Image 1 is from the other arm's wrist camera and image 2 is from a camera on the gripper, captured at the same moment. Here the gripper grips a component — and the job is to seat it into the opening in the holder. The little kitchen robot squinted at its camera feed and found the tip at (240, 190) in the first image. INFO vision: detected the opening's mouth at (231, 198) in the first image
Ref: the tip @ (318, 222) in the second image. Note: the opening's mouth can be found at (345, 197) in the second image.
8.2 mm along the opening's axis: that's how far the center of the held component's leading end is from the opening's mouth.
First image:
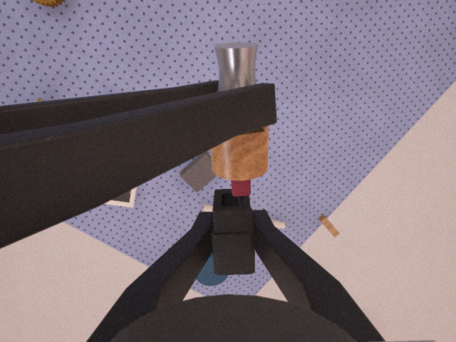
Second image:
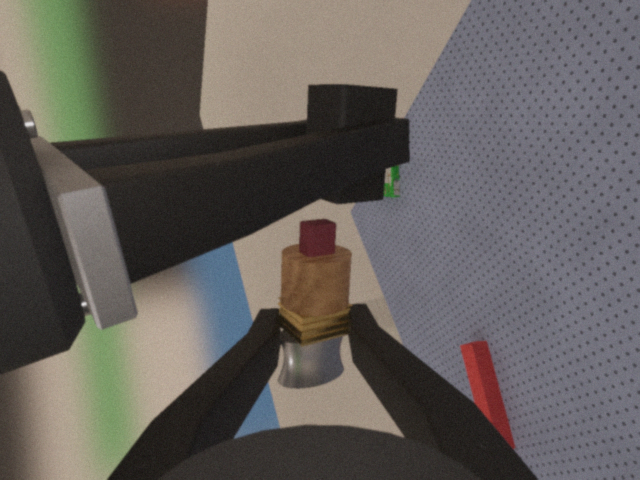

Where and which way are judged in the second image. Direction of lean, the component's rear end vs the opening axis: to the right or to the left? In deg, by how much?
0 degrees
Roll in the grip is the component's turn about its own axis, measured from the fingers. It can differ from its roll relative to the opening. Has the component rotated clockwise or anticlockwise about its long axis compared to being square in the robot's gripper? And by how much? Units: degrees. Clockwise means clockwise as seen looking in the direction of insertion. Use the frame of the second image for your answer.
clockwise, 30 degrees
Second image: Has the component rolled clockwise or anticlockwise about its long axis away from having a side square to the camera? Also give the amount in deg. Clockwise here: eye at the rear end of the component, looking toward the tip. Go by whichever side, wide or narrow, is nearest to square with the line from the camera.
clockwise, 32 degrees
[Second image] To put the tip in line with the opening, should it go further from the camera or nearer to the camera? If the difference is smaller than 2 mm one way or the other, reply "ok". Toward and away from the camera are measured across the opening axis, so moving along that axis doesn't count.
ok
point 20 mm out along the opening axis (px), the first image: (229, 156)
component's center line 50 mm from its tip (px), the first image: (236, 63)
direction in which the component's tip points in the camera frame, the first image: [0.04, 0.90, 0.42]
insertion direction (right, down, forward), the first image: [0.04, 0.90, 0.43]
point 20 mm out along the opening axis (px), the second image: (342, 257)
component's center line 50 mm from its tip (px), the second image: (312, 359)
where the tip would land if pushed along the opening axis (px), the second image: (319, 197)
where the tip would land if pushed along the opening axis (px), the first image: (241, 207)
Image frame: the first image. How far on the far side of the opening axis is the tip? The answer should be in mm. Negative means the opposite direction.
-8
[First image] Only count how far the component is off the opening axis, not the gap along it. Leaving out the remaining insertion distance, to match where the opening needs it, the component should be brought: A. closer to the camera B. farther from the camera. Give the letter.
B
